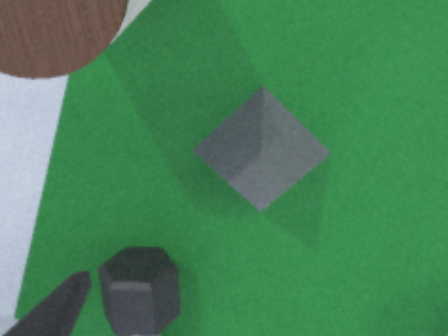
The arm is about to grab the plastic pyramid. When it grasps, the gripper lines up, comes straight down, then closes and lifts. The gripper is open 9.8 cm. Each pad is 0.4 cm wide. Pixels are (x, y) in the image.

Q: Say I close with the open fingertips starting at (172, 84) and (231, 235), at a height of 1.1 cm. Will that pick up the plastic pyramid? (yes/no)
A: no
